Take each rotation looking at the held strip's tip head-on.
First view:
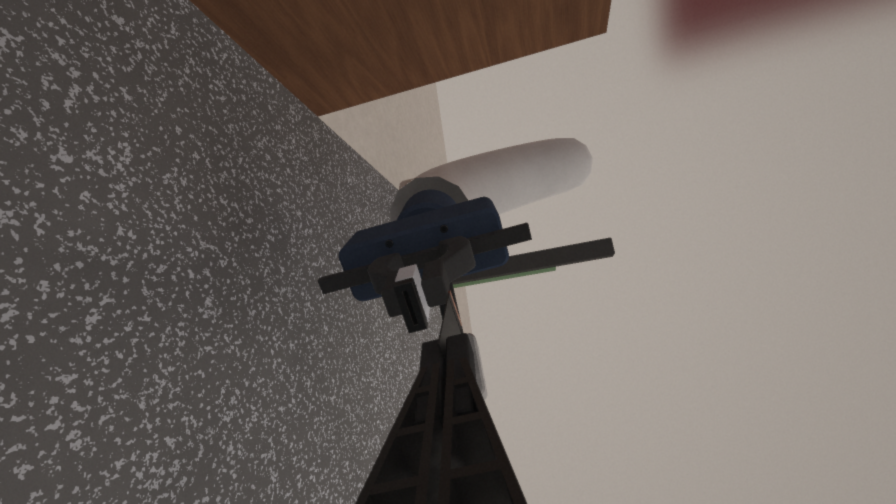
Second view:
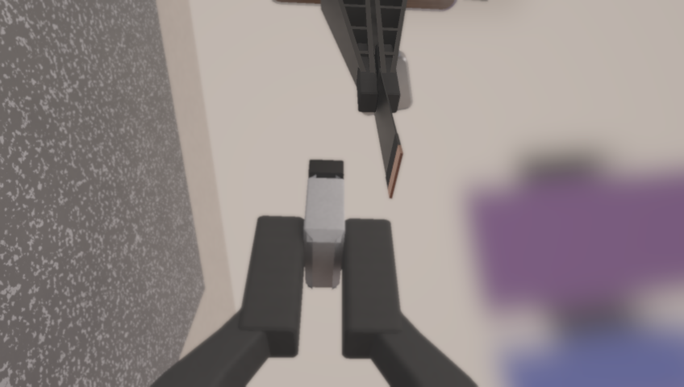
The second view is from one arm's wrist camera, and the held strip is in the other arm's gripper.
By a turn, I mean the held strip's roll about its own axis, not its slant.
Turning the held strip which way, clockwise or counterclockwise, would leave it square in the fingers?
counterclockwise
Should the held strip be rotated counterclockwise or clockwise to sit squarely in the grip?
counterclockwise
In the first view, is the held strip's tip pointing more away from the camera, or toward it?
away
